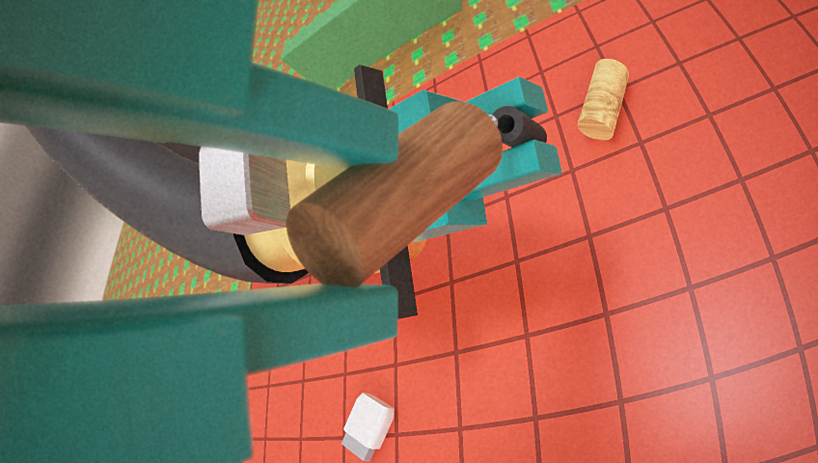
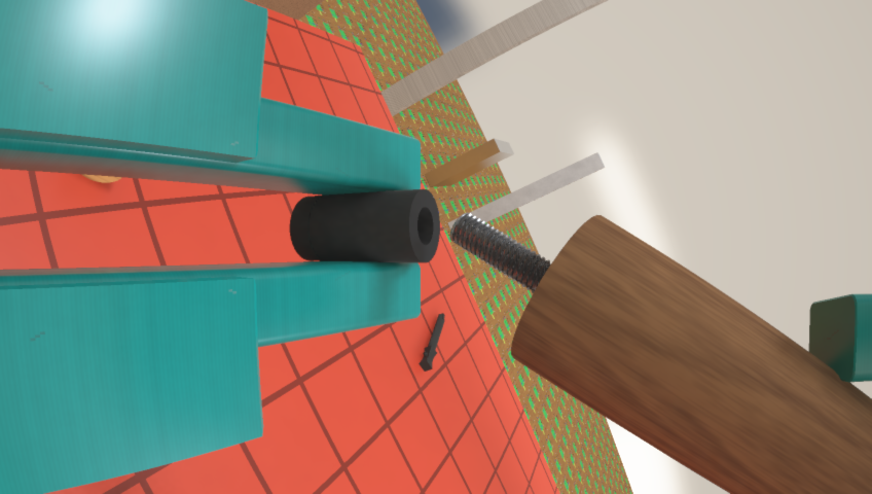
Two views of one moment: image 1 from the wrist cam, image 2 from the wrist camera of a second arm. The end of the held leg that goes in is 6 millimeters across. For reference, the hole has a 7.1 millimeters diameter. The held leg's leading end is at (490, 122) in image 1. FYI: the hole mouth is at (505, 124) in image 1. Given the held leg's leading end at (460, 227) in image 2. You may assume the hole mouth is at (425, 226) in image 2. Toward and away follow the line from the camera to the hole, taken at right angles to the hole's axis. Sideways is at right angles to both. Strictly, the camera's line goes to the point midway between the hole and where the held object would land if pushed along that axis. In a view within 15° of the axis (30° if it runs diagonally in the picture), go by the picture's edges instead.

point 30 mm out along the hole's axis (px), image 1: (466, 102)
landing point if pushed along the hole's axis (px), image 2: (419, 227)
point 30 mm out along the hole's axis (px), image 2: (590, 223)
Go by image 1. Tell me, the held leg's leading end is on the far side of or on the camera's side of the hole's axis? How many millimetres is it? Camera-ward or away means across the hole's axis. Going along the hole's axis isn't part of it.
2 mm to the far side
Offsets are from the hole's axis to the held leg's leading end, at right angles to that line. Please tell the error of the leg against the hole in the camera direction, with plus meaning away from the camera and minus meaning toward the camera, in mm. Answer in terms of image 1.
+2 mm
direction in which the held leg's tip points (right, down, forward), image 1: [0.55, -0.48, 0.68]
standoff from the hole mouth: 8 mm
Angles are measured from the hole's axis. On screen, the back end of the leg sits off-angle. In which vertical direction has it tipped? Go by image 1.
Down
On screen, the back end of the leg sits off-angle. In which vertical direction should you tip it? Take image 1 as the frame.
Up
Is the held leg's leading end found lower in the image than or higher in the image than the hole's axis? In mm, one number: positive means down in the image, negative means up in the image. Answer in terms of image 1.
2
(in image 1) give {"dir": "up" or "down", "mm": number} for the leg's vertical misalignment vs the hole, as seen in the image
{"dir": "down", "mm": 2}
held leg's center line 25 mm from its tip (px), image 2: (582, 302)
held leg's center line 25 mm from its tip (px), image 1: (457, 146)
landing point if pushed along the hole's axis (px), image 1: (499, 127)
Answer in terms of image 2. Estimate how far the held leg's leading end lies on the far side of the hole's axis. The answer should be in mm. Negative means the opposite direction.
-3
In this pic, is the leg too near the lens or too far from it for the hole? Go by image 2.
Too near
